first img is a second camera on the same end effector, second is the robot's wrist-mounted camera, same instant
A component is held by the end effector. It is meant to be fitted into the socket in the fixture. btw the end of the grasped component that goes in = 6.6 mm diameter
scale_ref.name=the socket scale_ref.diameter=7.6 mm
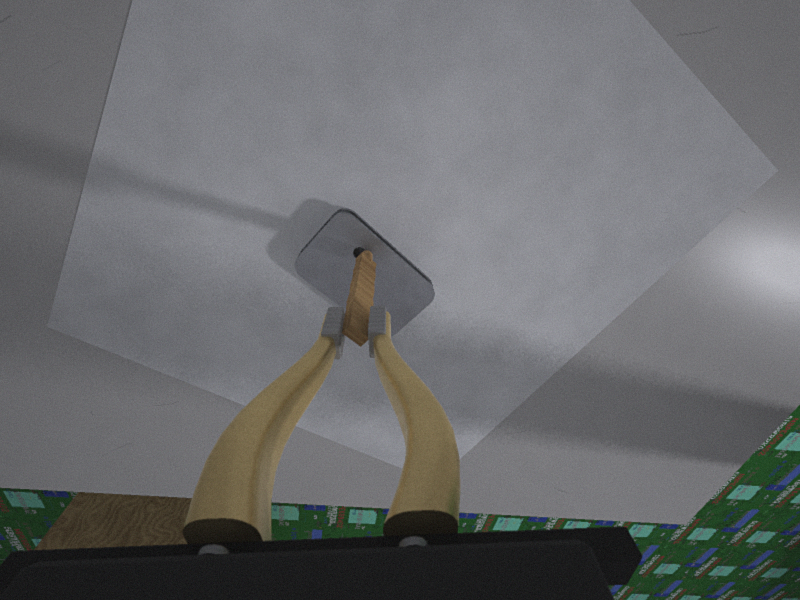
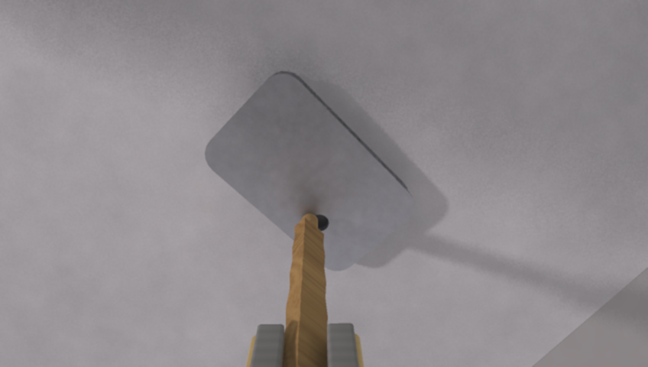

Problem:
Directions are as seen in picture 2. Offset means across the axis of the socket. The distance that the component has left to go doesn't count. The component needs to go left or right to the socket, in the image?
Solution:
Right
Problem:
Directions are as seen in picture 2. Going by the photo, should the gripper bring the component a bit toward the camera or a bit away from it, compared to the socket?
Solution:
A bit away from the camera, 1 mm.
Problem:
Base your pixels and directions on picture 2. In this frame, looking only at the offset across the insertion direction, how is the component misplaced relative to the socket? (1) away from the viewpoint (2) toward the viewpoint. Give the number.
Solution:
2
